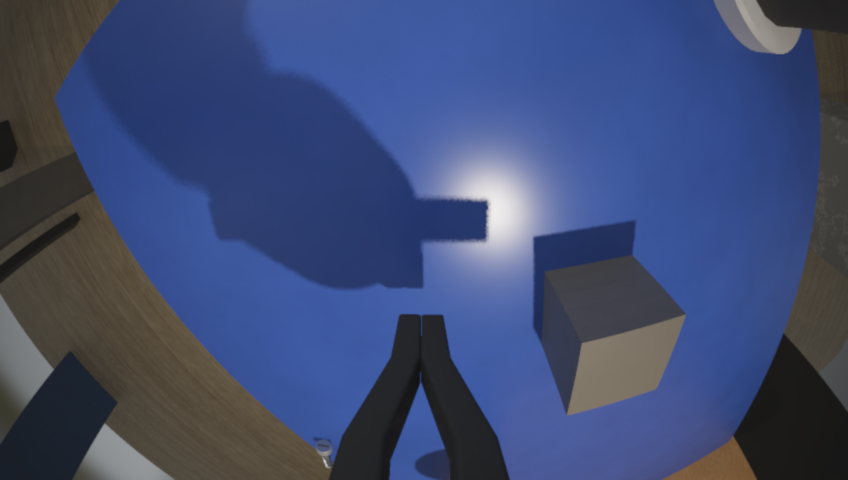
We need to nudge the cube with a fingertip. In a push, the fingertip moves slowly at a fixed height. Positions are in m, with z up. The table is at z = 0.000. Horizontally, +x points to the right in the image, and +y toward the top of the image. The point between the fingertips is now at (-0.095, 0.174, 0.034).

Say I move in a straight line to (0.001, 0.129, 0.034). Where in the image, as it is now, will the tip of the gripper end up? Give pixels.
(582, 378)

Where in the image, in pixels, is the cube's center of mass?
(604, 333)

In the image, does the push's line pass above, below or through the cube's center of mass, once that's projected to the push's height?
Below it

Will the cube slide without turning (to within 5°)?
No
